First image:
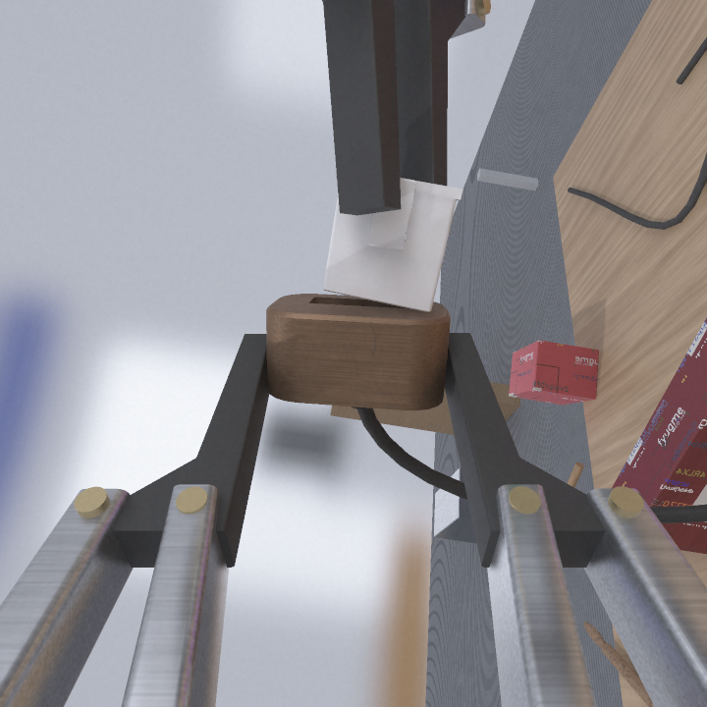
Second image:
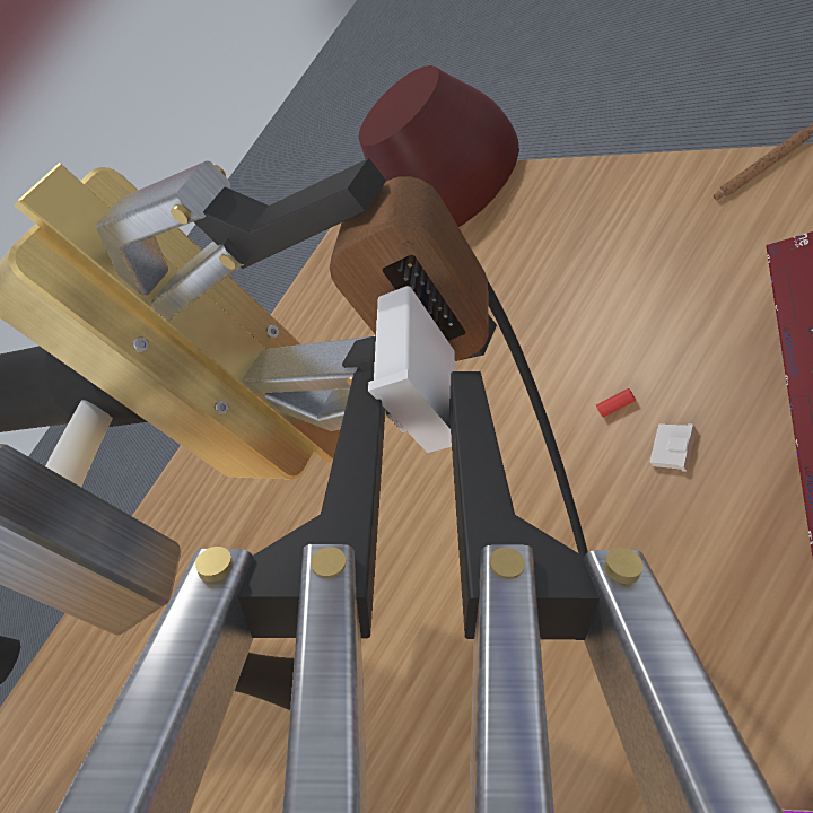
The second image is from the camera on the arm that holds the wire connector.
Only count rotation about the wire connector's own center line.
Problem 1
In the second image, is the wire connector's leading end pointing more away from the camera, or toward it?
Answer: Away
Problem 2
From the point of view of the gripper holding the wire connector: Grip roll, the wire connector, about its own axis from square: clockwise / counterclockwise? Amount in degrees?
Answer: Counterclockwise, 27 degrees
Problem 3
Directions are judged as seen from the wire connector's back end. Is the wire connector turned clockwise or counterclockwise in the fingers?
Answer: Counterclockwise
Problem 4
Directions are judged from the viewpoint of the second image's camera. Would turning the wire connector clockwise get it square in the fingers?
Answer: Yes
